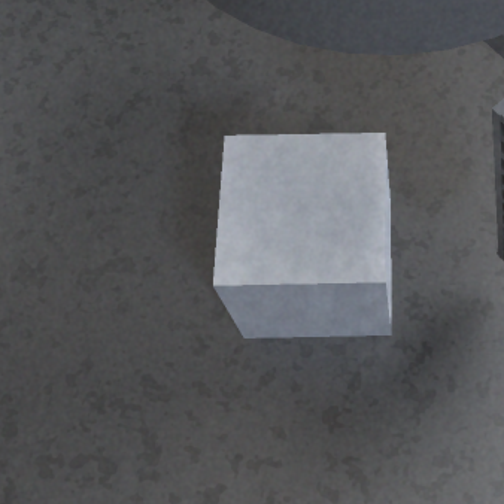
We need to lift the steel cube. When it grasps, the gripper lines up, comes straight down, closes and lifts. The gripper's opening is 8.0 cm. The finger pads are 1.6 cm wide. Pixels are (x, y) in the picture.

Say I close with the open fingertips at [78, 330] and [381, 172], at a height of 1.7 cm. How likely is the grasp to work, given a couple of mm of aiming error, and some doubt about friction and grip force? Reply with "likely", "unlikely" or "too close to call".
too close to call
